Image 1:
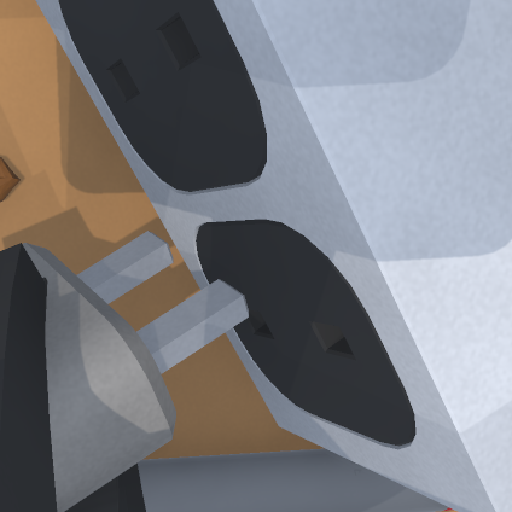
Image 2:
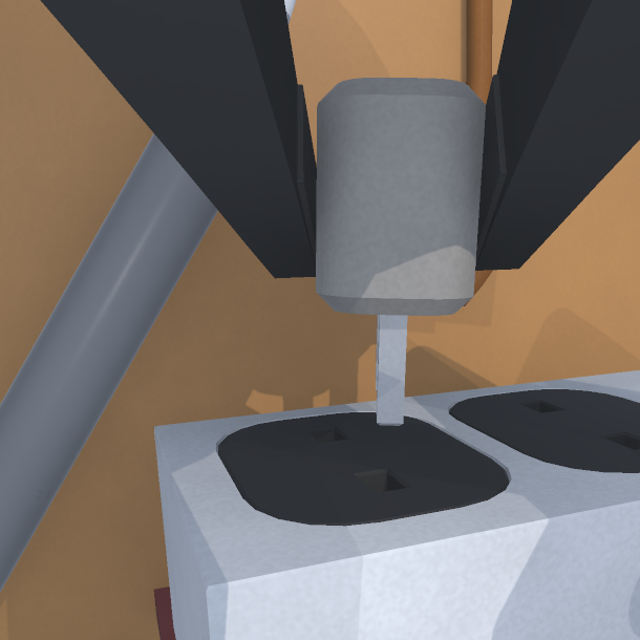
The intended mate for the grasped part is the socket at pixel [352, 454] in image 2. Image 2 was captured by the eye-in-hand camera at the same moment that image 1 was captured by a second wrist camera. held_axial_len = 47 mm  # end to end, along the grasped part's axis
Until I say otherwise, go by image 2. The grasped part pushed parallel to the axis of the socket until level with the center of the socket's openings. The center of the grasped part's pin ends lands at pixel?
[387, 420]
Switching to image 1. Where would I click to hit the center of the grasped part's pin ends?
[196, 268]
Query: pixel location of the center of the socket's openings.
[290, 330]
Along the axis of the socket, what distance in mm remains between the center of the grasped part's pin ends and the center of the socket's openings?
3 mm
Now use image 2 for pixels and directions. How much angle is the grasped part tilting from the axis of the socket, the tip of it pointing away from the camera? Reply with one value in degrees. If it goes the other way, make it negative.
-1
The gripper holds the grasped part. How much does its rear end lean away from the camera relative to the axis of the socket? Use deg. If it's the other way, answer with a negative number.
1
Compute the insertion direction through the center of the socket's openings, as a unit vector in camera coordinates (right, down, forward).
[0.02, 0.97, 0.25]
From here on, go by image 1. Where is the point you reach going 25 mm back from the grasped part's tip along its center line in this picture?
[63, 353]
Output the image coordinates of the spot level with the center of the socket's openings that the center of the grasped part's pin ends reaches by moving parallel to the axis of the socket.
[212, 258]
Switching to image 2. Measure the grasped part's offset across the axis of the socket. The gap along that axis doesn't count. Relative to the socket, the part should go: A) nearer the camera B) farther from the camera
A
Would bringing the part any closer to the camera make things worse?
No
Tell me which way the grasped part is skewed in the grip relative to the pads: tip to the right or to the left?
Left
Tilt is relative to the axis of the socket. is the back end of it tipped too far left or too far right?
right
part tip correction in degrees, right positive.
2
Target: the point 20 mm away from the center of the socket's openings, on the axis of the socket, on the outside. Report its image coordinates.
[349, 319]
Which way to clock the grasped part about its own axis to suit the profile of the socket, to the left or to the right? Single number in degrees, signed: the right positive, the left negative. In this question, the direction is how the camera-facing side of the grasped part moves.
22
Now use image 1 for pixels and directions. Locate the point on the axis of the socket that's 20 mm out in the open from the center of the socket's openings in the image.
[180, 410]
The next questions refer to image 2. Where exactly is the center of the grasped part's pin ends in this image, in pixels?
[387, 403]
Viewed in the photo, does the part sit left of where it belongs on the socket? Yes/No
No
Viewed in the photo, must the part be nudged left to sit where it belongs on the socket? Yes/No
Yes
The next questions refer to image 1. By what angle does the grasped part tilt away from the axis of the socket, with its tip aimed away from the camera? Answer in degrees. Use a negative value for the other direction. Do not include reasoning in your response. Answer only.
1
